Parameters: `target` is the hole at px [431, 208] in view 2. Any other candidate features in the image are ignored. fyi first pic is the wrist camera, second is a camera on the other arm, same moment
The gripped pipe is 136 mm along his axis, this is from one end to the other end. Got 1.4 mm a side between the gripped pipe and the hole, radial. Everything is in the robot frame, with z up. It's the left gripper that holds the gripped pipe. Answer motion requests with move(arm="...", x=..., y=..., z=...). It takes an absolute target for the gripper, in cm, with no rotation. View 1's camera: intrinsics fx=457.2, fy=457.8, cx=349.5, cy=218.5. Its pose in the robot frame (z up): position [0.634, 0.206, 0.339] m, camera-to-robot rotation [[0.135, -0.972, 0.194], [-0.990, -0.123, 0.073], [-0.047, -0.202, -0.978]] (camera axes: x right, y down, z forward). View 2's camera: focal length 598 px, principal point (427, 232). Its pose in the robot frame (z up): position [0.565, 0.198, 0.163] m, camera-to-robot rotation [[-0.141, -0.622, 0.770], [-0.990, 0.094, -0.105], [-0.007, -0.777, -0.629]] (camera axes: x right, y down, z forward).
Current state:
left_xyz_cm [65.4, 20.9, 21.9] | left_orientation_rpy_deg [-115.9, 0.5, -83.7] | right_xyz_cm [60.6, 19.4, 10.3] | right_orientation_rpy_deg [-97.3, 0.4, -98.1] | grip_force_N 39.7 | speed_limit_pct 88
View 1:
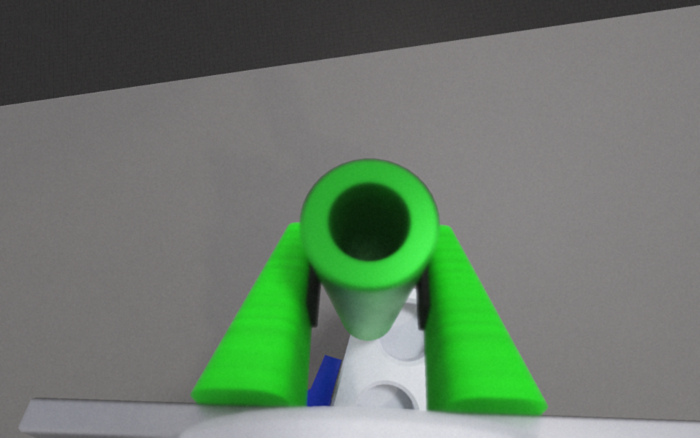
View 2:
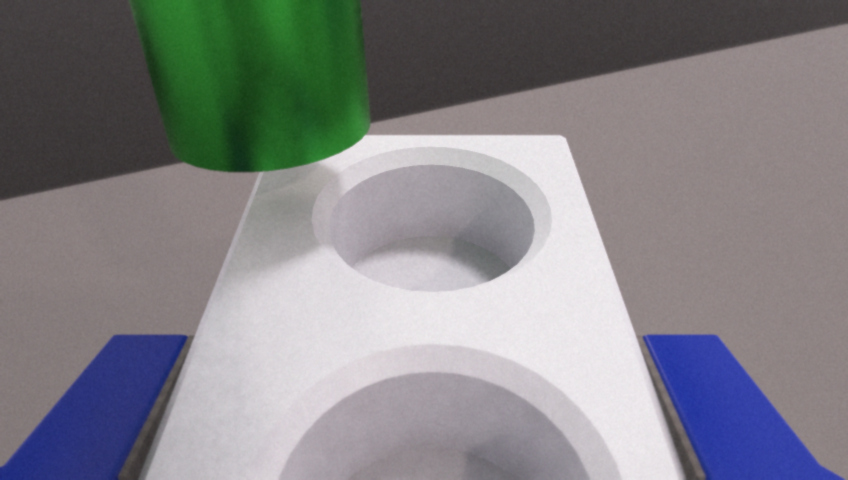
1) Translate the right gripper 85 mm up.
move(arm="right", x=60.6, y=19.4, z=18.8)
